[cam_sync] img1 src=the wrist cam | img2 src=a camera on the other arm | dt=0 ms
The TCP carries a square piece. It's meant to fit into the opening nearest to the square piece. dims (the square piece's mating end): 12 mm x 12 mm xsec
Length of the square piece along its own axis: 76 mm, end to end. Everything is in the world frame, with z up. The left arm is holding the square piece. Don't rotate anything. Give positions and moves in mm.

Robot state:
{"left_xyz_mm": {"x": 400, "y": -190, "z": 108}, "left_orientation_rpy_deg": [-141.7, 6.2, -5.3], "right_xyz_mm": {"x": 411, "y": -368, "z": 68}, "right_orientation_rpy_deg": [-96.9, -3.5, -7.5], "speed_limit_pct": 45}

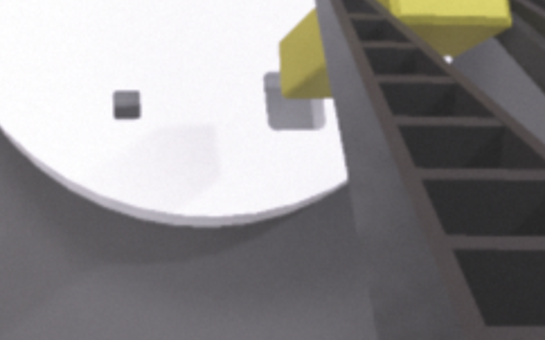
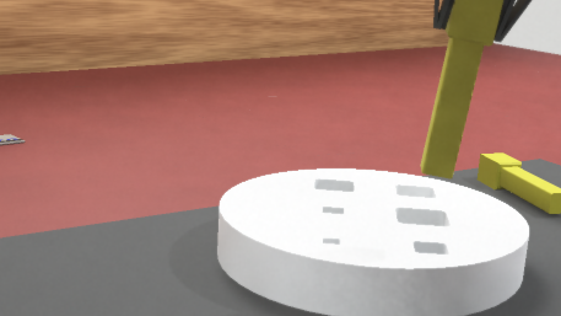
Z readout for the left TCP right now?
108 mm

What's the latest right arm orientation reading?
[-96.9, -3.5, -7.5]

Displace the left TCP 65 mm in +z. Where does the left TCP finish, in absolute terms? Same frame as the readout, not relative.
{"x": 400, "y": -190, "z": 173}
